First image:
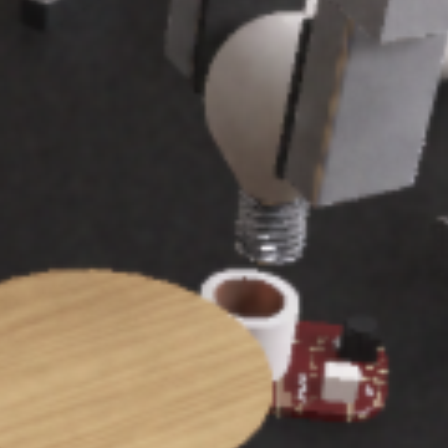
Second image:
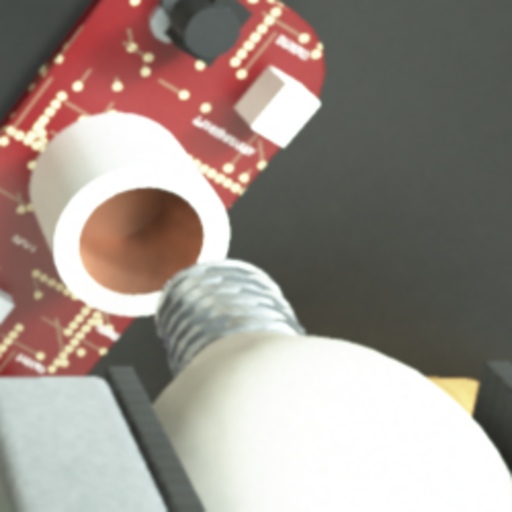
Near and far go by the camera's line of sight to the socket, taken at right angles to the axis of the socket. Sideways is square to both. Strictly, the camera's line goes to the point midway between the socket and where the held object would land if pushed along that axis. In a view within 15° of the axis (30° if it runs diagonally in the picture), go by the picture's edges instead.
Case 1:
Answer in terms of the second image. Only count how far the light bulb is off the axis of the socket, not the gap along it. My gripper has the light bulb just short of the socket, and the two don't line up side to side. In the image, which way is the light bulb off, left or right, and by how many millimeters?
Right, 3.4 mm

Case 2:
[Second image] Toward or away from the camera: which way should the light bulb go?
Toward the camera

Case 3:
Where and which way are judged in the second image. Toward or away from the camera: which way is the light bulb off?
Away from the camera

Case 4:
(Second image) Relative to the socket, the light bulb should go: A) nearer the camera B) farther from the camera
A

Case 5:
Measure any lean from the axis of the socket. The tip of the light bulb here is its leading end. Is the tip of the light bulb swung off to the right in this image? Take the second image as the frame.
Yes.

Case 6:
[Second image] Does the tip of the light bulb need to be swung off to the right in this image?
No.

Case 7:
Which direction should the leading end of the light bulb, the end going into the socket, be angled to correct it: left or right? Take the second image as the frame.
left
